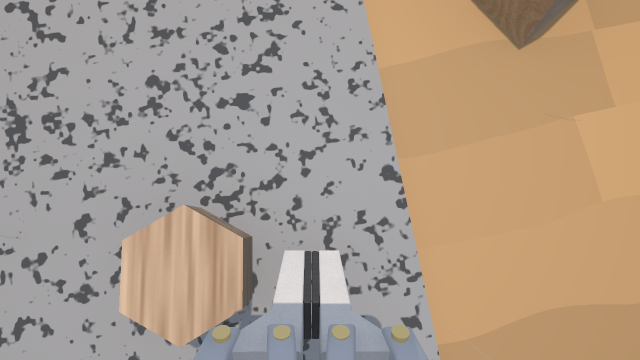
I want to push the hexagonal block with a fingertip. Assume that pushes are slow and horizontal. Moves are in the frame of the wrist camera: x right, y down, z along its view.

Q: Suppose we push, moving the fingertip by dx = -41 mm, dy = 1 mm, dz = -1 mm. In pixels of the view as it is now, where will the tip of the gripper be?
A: [193, 273]

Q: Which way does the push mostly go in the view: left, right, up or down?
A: left

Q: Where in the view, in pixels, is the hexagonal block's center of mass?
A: [191, 271]

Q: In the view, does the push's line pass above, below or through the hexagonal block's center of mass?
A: Through it

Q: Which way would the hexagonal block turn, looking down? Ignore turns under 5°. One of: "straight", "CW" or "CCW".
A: straight
